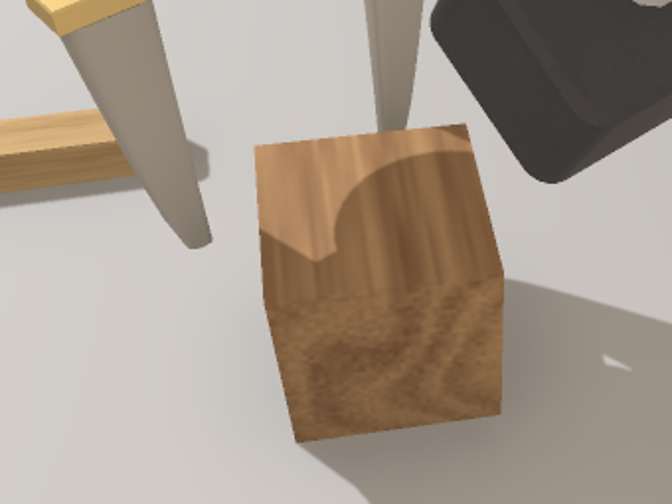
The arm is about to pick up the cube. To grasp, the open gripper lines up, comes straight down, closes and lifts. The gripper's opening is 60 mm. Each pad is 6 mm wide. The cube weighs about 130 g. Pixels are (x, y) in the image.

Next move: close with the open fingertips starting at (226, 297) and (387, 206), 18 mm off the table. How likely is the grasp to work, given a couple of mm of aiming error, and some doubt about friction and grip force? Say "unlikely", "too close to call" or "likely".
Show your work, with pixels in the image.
Way in: clear.
The fingers overlap it by 41 mm from their tips.
They meet a corner or a slope.
That's too steep for friction to hold.
Answer: unlikely
